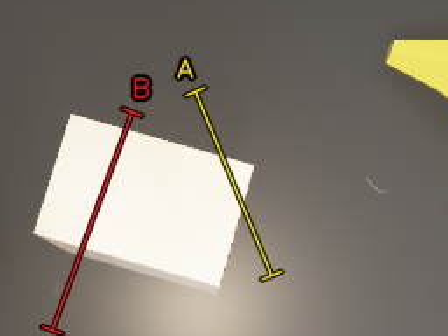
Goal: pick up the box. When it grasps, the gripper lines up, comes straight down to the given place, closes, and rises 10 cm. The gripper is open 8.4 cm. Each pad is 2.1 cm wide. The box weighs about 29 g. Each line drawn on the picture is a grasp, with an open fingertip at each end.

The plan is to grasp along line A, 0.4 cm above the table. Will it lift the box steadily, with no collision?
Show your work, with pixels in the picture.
Open fingertips: (195, 91) and (271, 275)
Way in: clear.
The fingers overlap it by 3.7 cm from their tips.
They meet a corner or a slope.
That's too steep for friction to hold.
Answer: No.
